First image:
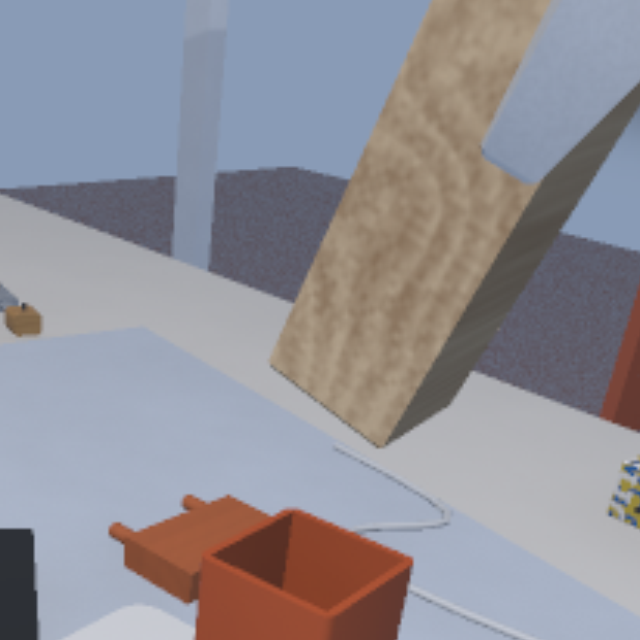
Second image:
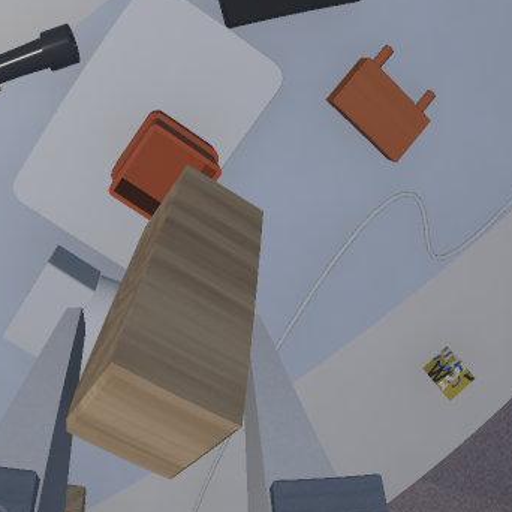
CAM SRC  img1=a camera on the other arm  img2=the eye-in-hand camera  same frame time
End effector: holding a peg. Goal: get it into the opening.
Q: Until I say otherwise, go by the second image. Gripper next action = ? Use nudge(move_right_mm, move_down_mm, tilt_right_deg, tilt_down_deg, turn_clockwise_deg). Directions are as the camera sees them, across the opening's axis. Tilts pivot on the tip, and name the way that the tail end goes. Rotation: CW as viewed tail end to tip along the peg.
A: nudge(-10.4, -4.8, 12, -16, 3)

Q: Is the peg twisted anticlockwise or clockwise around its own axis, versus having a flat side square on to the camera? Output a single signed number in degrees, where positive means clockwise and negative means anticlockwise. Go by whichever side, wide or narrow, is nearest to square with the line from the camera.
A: +18

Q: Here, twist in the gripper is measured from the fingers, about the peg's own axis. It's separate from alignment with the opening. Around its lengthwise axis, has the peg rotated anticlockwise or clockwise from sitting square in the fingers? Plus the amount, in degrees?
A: 28° clockwise
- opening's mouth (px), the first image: [308, 557]
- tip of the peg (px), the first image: [358, 389]
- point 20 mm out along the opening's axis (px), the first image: [324, 452]
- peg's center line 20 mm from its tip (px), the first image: [414, 287]
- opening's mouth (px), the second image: [164, 181]
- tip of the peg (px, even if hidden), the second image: [203, 217]
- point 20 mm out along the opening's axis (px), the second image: [165, 194]
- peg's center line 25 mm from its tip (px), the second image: [188, 271]
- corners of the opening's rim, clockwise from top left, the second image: [155, 129], [217, 171], [174, 231], [113, 191]
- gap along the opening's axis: 27.7 mm
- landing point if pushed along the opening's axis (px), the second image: [196, 195]
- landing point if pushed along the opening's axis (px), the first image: [335, 532]

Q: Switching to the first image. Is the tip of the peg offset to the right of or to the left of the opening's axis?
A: right
